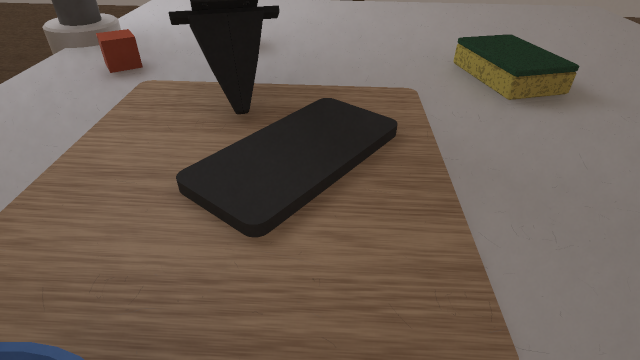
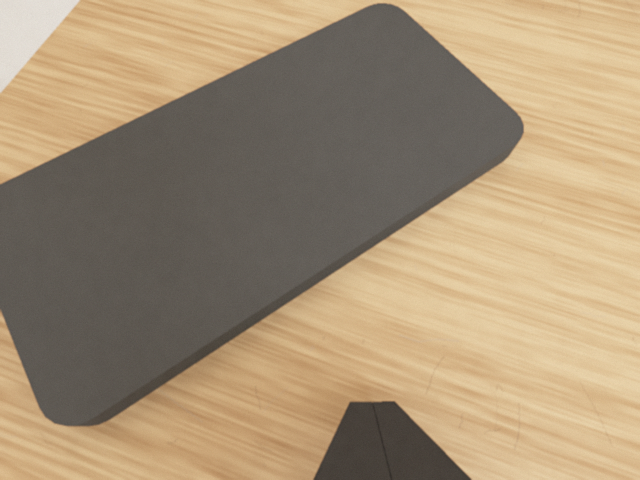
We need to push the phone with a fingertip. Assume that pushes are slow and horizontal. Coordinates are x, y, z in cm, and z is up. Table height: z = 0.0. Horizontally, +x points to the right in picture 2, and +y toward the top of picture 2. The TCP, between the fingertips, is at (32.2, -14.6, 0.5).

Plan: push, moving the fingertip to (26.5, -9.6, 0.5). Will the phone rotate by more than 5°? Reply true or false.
true
